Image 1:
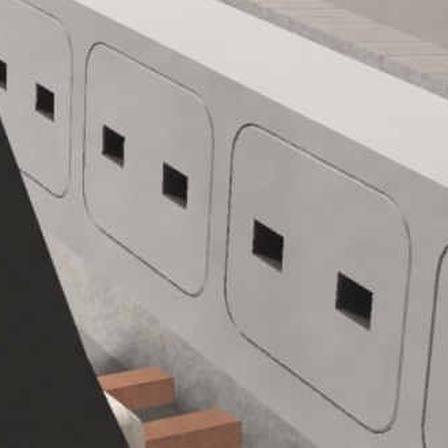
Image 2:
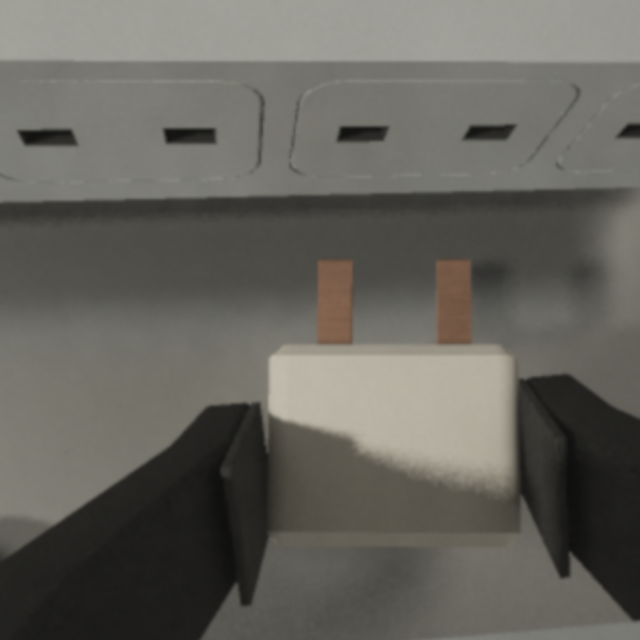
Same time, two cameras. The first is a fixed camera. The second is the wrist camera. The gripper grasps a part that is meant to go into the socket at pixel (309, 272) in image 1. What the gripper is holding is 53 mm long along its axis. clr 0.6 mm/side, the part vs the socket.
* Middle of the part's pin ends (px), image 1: (198, 404)
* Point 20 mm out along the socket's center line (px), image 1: (193, 297)
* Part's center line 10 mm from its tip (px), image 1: (136, 416)
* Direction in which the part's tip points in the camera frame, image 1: [0.90, -0.09, 0.43]
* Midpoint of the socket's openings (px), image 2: (426, 133)
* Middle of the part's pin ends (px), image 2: (394, 261)
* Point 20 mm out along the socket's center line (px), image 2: (437, 247)
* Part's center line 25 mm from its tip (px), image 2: (394, 393)
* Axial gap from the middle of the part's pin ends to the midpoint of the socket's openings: 16 mm
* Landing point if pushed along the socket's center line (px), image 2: (386, 179)
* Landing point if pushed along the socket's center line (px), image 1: (287, 381)
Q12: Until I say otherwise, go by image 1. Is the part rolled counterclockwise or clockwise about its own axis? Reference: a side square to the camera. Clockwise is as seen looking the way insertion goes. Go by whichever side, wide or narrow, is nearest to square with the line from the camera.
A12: Clockwise
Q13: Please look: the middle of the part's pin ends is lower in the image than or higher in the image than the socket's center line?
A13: Lower
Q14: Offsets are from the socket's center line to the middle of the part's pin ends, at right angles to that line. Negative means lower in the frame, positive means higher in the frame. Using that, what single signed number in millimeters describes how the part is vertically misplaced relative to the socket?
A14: -15 mm
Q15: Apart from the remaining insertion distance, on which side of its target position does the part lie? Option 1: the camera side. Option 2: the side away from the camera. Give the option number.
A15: 2
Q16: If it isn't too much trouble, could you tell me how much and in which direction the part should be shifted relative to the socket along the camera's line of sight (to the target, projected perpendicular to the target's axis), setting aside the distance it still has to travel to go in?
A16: 13 mm toward the camera
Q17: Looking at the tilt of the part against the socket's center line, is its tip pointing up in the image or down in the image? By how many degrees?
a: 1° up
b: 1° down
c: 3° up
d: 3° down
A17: d
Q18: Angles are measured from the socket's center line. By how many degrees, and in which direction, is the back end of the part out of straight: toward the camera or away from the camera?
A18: 5°, away from the camera
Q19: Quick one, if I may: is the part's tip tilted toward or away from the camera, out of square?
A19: Toward
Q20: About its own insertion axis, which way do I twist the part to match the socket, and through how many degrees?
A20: Clockwise, through 10 degrees.
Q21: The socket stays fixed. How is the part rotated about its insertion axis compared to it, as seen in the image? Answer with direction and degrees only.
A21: counterclockwise 10 degrees
